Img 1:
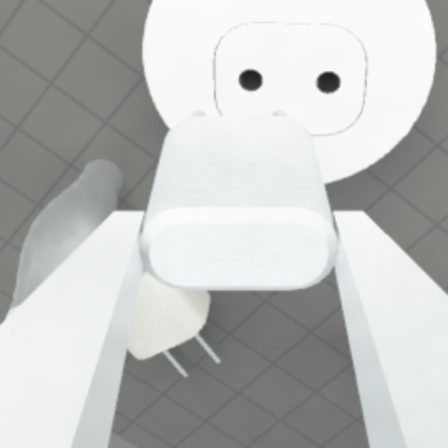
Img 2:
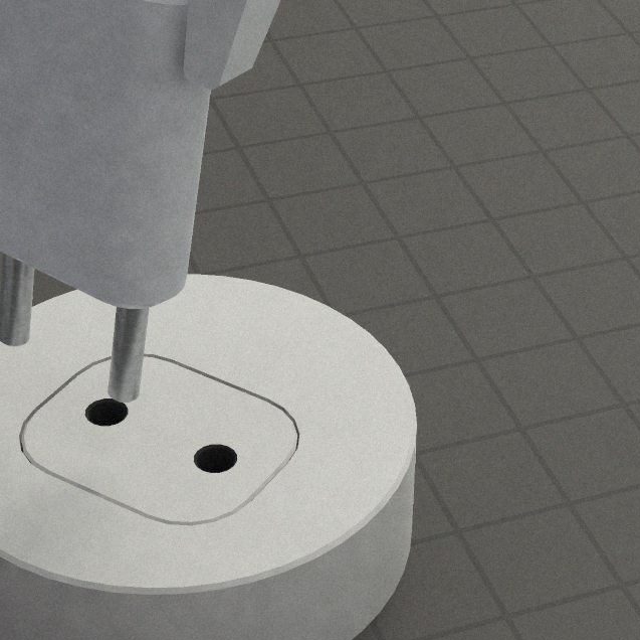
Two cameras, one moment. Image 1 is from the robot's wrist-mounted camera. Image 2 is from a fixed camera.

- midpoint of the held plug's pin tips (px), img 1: (238, 118)
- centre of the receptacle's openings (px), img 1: (289, 81)
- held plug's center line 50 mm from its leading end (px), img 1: (238, 213)
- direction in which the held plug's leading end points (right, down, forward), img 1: [0.00, -0.35, 0.94]
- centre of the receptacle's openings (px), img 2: (160, 435)
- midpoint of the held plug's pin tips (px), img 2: (67, 367)
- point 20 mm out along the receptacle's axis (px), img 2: (153, 325)
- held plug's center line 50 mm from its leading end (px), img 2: (95, 47)
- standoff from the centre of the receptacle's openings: 11 mm
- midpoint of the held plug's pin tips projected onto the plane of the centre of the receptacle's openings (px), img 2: (73, 426)
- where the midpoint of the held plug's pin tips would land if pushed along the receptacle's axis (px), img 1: (242, 98)

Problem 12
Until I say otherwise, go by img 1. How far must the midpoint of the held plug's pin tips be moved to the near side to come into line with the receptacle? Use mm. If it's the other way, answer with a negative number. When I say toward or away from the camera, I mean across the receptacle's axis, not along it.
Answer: 6

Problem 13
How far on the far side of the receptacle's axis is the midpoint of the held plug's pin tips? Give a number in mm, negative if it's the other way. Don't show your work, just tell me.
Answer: 6

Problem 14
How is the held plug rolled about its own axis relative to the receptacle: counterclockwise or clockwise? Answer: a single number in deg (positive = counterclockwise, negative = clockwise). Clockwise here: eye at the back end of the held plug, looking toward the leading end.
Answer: 0

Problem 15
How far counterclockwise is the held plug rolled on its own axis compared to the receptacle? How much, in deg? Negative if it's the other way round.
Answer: 0

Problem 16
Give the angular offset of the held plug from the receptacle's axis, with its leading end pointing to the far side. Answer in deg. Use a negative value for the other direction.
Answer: 8

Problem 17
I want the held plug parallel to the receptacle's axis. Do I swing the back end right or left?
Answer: left
